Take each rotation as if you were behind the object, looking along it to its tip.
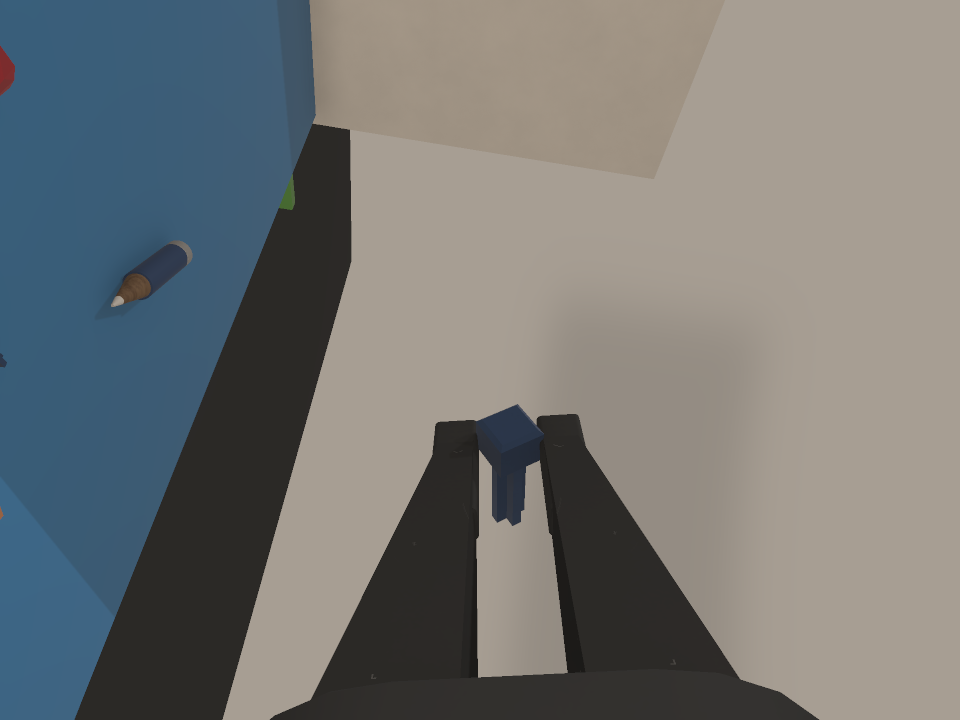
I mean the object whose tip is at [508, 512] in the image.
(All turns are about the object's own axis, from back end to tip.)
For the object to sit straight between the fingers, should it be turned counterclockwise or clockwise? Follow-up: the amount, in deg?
28.6° clockwise

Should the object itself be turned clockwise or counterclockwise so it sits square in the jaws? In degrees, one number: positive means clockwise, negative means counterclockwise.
28.6
